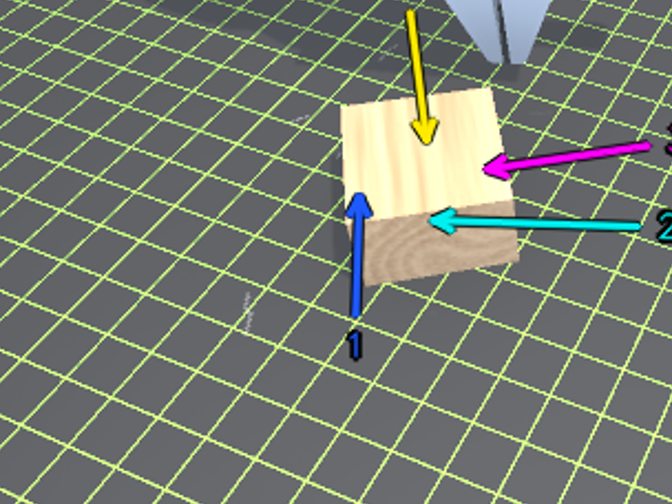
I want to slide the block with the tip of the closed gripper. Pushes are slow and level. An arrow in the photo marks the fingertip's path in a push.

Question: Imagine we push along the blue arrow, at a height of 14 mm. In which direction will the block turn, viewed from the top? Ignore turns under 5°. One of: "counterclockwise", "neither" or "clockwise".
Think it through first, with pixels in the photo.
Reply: The push goes from (355, 314) to (359, 196).
In the photo, it goes mostly up.
The center of mass is at (430, 183). Projected to the push's height, it's at (426, 168).
The push's line passes left of the center of mass.
Pushing up, left of the center of mass, turns it clockwise.
Answer: clockwise
